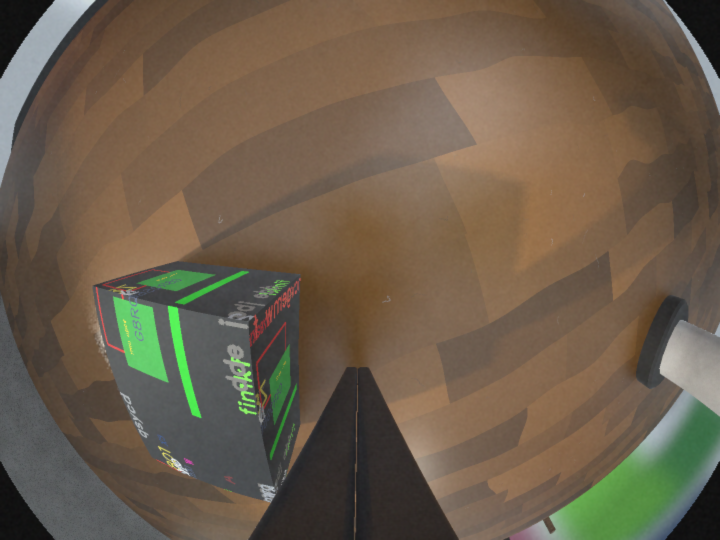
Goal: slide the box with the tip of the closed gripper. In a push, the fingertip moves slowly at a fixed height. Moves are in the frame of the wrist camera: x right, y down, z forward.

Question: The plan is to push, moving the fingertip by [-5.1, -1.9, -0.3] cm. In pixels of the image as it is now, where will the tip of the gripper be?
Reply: [235, 334]

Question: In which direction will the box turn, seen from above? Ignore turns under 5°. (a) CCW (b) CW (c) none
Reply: a
